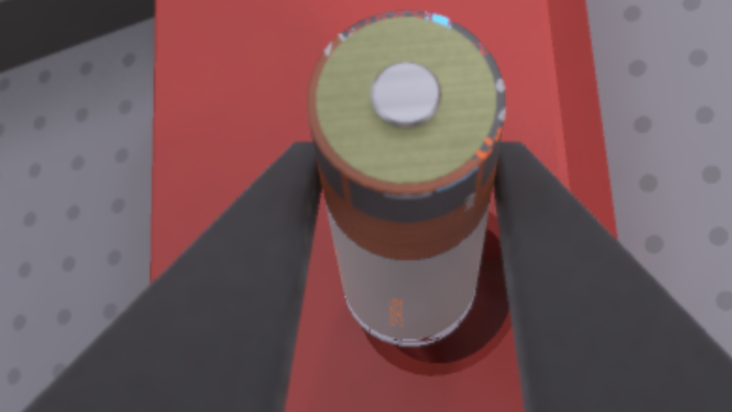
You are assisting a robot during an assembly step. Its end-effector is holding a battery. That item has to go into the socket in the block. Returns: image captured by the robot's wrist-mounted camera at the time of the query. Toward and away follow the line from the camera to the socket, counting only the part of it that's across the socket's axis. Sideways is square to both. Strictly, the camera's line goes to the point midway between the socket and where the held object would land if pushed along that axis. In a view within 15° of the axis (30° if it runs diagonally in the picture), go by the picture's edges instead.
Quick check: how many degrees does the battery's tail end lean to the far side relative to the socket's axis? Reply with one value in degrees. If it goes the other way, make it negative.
-18
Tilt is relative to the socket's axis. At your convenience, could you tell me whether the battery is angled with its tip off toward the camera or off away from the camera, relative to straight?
Away
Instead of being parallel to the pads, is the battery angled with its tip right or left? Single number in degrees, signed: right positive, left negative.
0
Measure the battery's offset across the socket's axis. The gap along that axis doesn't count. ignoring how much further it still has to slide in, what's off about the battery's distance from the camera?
it's too far
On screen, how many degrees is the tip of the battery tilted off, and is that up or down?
13°, down
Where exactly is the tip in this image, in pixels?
(409, 280)
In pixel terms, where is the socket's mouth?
(437, 284)
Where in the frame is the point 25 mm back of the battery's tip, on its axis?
(408, 226)
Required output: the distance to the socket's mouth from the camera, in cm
18.3 cm
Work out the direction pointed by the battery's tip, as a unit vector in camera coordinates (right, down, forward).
[0.00, 0.40, 0.92]
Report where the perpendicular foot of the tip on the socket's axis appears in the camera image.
(428, 278)
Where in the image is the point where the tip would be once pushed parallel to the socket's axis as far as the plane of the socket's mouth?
(419, 285)
